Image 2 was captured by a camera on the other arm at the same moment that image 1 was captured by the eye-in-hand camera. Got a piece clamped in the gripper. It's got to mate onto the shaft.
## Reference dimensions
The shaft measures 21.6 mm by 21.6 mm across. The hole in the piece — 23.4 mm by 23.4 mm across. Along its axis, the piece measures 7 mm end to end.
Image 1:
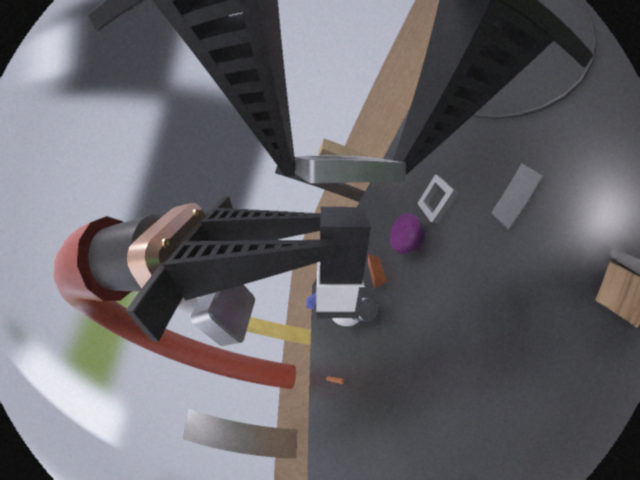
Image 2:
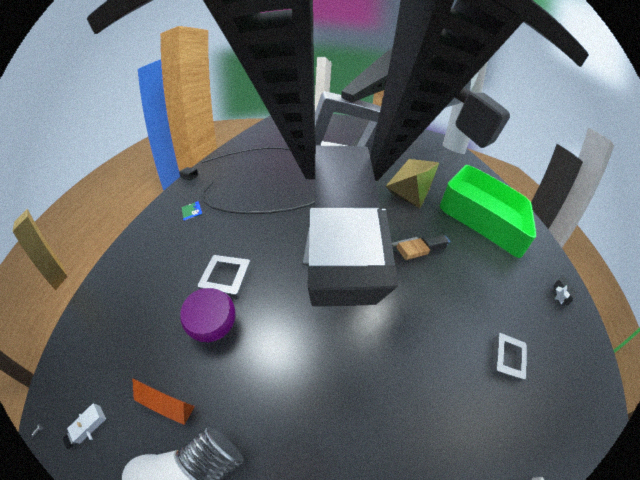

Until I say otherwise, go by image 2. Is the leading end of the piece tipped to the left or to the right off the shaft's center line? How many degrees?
right, 7.8 degrees
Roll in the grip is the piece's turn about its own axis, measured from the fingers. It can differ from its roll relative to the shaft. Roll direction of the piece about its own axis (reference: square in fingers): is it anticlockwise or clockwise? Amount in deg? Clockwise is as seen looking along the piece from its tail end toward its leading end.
anticlockwise, 16.5 degrees
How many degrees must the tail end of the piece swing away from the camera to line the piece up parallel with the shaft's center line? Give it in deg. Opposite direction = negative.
1.7
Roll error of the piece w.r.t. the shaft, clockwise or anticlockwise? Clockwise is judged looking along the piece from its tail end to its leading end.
anticlockwise
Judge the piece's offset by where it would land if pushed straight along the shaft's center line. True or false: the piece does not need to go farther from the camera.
False
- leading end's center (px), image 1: (343, 175)
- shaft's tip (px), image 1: (343, 215)
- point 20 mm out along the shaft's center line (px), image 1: (346, 173)
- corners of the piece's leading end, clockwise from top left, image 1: (291, 172), (363, 170), (406, 183), (310, 184)
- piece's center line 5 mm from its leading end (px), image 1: (343, 163)
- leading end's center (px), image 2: (347, 135)
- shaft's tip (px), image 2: (340, 164)
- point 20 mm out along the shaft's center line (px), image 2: (337, 138)
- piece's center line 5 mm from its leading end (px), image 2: (345, 129)
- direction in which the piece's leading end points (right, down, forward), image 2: [0.14, 0.88, -0.45]
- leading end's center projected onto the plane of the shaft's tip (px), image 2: (351, 161)
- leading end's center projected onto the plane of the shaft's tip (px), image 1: (340, 220)
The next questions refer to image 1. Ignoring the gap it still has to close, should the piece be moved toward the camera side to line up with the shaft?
No
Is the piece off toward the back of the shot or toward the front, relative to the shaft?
Toward the front
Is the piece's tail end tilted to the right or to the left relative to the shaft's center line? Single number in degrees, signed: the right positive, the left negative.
-1.1
